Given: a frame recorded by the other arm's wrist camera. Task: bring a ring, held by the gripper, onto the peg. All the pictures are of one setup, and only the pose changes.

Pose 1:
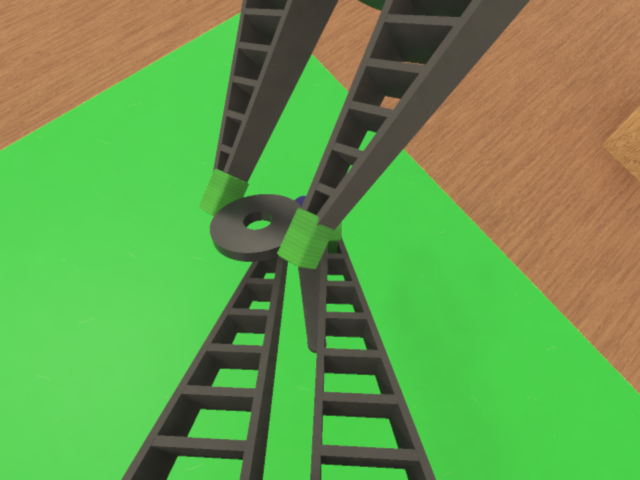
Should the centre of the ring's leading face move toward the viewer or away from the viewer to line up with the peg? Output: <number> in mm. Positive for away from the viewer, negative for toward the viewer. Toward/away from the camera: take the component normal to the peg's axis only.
19.8
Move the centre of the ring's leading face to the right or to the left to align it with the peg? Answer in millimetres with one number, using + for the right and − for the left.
19.9
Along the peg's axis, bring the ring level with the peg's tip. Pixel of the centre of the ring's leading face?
(260, 234)

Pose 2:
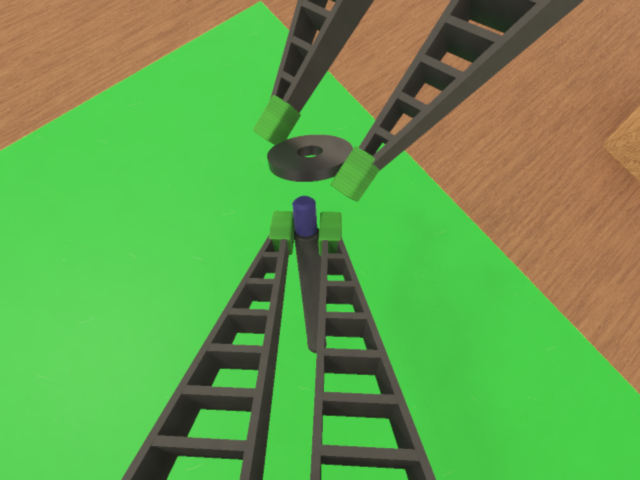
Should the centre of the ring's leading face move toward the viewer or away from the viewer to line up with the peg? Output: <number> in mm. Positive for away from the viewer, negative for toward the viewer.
-5.5
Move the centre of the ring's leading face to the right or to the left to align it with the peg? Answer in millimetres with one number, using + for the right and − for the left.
-4.5
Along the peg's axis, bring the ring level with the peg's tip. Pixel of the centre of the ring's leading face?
(313, 192)

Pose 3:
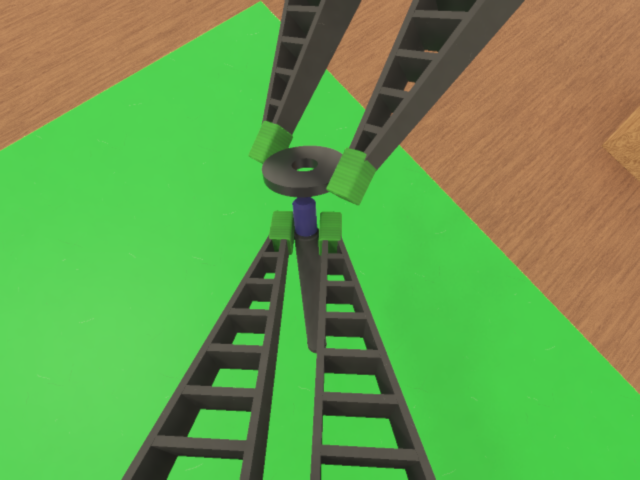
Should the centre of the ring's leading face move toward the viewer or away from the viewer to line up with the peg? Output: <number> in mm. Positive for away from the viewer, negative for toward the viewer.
-2.1
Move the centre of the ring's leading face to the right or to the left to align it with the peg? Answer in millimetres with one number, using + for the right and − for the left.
-1.8
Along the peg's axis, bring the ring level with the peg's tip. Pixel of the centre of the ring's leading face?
(307, 197)

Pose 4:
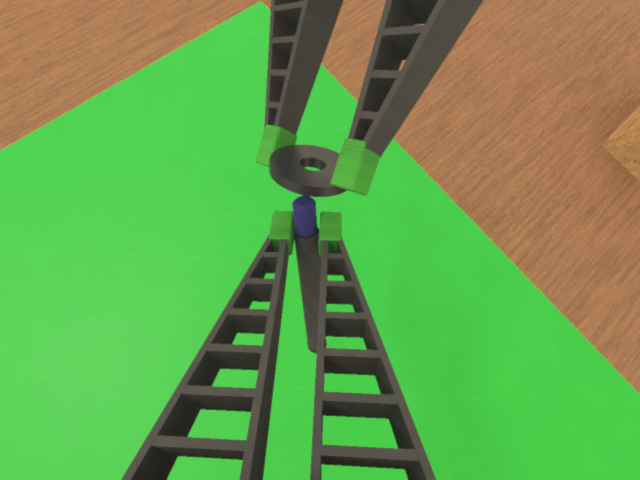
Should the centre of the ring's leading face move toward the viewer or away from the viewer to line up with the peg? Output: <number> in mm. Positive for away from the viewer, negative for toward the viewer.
-1.6
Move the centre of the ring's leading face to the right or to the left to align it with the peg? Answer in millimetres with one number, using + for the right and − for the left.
-4.3
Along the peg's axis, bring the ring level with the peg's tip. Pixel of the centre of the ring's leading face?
(313, 197)

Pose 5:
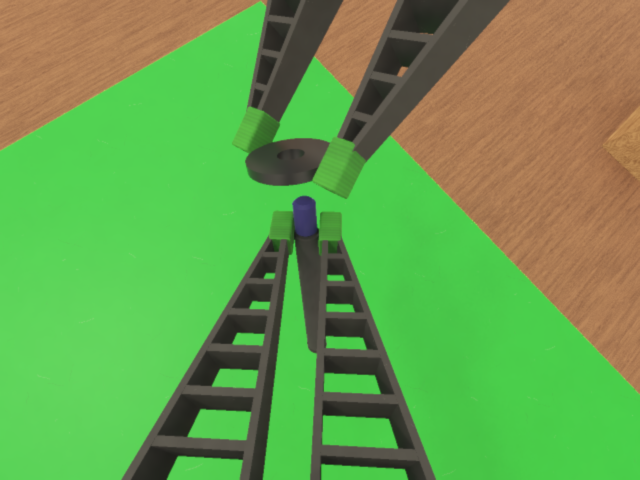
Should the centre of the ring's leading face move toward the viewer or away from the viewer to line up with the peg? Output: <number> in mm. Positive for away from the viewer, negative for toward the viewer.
2.4
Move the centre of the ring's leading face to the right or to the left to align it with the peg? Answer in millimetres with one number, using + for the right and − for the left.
3.3
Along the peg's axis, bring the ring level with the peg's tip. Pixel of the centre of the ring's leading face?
(296, 204)

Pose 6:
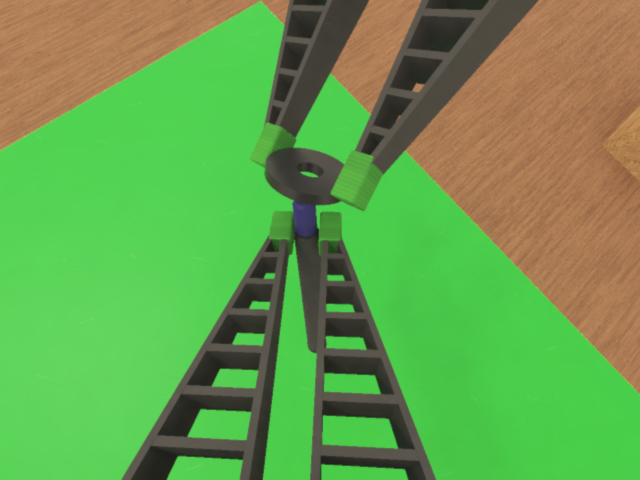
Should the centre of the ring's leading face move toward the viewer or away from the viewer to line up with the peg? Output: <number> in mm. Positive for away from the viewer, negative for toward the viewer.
3.9
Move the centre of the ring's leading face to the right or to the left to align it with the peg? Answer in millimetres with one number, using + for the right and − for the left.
-2.7
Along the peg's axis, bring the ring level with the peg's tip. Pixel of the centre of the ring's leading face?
(310, 204)

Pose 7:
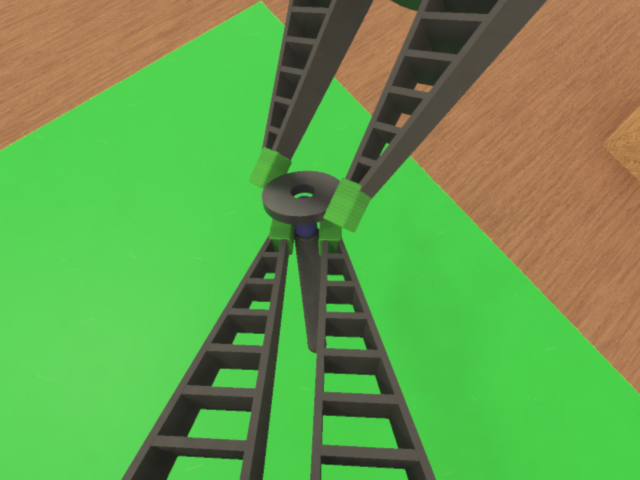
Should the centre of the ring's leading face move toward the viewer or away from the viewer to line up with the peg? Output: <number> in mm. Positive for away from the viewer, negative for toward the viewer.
0.0
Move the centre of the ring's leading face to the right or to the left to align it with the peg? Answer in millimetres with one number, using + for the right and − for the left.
0.0
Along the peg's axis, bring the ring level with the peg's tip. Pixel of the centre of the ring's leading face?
(303, 200)

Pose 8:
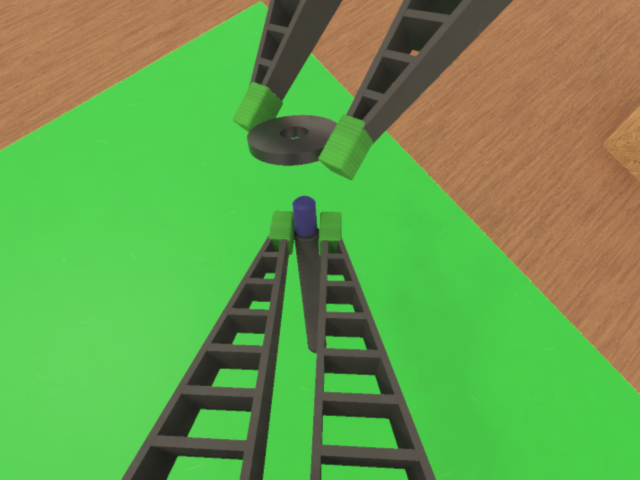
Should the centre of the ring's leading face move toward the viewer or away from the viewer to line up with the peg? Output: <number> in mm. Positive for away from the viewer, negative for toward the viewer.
0.8
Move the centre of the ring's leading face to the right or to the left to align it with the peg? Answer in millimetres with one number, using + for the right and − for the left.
1.2
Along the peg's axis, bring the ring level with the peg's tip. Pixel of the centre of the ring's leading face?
(301, 201)
